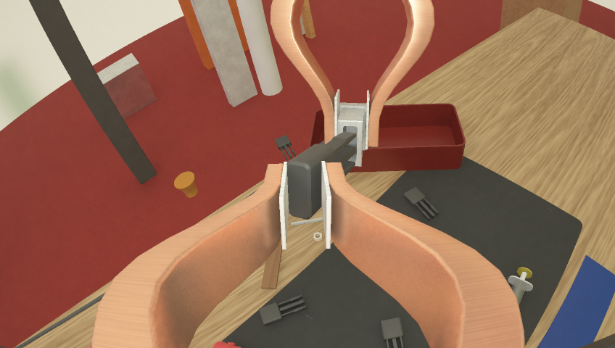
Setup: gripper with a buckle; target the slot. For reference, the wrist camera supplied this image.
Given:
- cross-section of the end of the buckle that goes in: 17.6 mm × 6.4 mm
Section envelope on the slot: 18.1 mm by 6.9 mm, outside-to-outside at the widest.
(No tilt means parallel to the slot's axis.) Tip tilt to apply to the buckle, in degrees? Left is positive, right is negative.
+17.1°
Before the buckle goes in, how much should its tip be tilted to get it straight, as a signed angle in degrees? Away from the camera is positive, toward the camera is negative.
+2.5°
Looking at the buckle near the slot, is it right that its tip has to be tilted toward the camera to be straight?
No
